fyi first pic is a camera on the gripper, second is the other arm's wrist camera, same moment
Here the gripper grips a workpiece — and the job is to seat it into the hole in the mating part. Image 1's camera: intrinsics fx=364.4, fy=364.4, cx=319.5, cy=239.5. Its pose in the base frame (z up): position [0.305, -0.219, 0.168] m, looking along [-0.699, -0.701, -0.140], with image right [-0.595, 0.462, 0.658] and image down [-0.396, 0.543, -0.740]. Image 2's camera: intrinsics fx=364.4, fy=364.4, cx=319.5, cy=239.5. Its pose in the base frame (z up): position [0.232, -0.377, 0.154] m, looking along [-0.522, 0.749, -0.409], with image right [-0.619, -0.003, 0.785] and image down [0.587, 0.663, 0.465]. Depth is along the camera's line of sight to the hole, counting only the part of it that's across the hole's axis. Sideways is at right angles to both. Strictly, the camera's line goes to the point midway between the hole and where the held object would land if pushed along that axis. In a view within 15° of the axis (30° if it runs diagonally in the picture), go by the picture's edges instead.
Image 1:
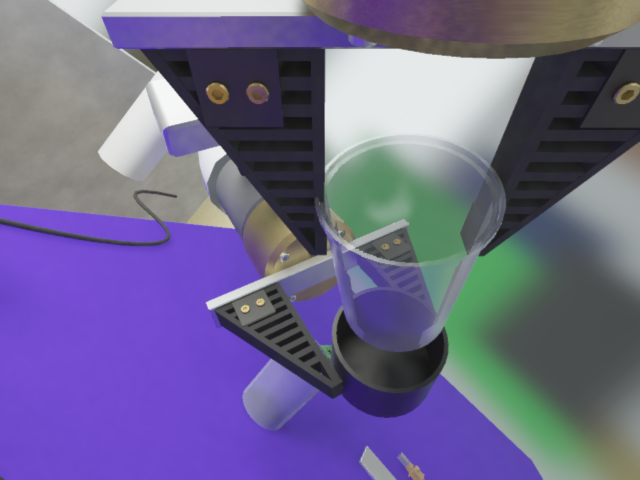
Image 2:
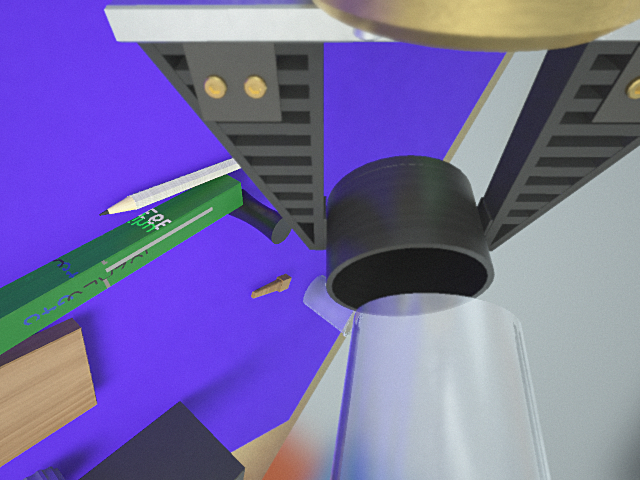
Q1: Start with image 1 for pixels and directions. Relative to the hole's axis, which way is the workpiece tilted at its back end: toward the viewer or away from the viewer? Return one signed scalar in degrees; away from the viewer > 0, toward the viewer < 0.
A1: -6.3
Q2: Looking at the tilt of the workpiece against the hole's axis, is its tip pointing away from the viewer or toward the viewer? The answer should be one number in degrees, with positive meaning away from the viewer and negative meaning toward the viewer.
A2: 6.3
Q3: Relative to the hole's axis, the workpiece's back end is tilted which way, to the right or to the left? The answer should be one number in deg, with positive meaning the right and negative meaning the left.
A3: -4.1
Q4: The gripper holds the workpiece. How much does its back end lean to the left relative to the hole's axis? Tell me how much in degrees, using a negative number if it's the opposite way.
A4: 4.1
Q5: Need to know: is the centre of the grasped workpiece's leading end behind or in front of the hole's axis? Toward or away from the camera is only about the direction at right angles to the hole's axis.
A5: Behind
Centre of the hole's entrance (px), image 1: [389, 334]
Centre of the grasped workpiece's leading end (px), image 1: [394, 301]
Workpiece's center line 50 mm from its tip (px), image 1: [403, 218]
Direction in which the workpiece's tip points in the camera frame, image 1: [0.11, 0.61, 0.79]
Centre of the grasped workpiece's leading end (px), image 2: [432, 326]
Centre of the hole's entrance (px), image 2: [406, 286]
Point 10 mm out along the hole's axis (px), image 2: [410, 320]
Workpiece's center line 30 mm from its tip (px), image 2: [434, 462]
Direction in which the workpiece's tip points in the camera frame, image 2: [0.15, -0.84, 0.52]
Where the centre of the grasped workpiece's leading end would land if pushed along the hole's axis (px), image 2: [424, 278]
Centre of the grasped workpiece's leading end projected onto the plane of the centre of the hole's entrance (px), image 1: [389, 319]
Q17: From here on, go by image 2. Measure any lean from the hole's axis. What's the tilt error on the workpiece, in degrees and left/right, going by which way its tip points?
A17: 7.4° right
